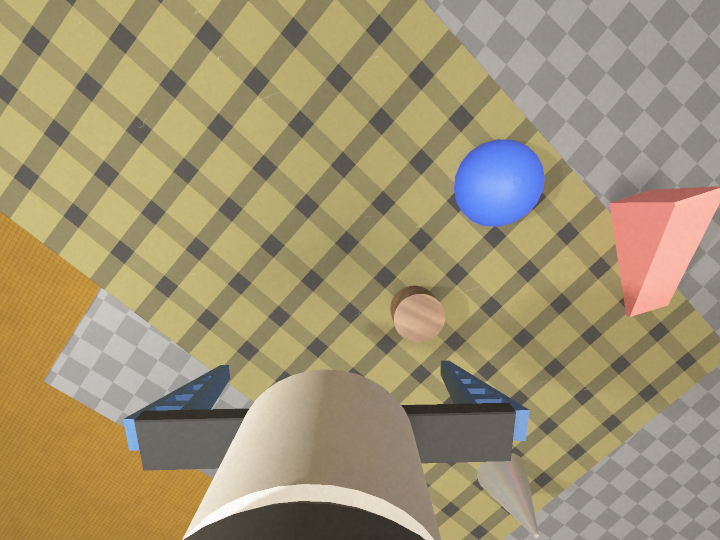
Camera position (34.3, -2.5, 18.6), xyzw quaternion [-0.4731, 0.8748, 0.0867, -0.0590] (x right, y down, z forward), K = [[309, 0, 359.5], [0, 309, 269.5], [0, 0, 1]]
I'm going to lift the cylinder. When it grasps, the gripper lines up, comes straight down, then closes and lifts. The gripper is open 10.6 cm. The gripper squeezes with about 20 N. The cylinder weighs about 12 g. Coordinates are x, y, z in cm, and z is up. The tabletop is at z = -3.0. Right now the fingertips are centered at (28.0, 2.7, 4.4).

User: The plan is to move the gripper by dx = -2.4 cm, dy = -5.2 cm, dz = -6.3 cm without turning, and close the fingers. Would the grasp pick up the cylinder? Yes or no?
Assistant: Yes
